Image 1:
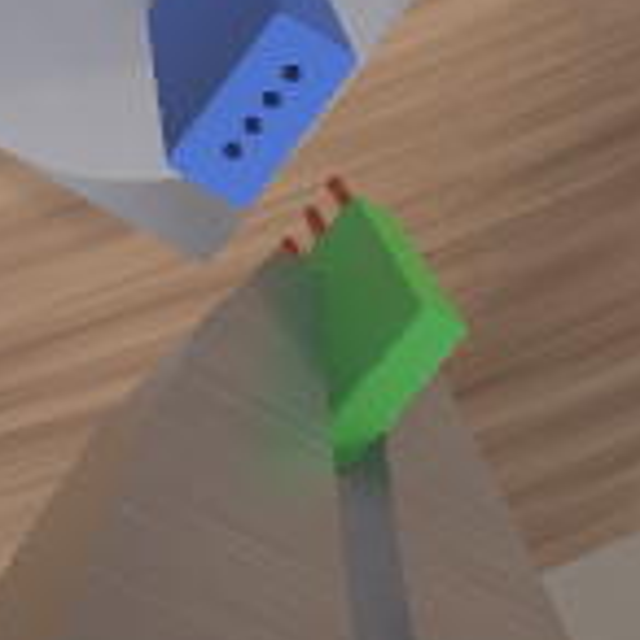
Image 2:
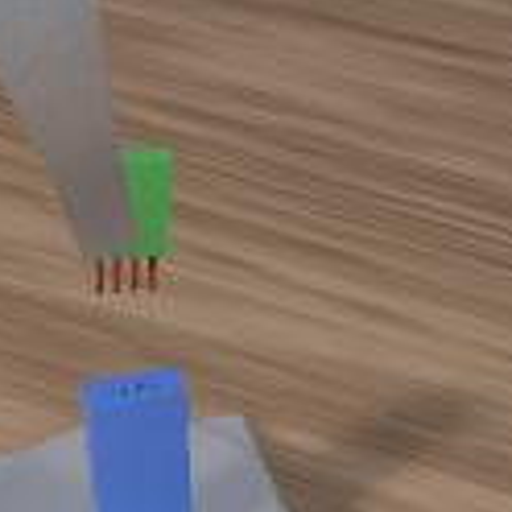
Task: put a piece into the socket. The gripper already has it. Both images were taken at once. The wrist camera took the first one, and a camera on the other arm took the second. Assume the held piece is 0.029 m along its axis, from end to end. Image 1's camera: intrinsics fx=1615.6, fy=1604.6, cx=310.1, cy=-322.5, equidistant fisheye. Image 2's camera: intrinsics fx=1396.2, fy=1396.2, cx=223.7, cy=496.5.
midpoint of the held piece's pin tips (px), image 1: [299, 228]
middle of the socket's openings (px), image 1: [261, 112]
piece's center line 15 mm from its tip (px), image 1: [338, 305]
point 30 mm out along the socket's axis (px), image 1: [301, 251]
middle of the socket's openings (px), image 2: [133, 387]
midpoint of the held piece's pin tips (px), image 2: [125, 290]
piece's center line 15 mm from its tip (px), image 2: [127, 223]
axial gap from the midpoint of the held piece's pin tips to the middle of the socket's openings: 24 mm
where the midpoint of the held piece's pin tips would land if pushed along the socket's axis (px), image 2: [132, 390]
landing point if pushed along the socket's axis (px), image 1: [267, 119]
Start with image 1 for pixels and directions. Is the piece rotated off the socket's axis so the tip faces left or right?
left
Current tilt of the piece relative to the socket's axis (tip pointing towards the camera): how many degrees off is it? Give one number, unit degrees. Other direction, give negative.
-1
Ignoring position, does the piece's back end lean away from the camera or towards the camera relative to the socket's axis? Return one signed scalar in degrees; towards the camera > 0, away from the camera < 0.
1
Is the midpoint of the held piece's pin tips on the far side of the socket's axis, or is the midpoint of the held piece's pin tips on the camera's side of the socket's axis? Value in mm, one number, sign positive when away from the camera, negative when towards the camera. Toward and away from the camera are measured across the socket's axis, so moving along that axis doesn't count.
1
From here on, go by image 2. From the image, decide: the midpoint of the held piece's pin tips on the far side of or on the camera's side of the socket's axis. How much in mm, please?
1 mm to the camera's side
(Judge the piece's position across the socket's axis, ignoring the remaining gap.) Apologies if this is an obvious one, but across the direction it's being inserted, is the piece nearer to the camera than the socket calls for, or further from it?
nearer
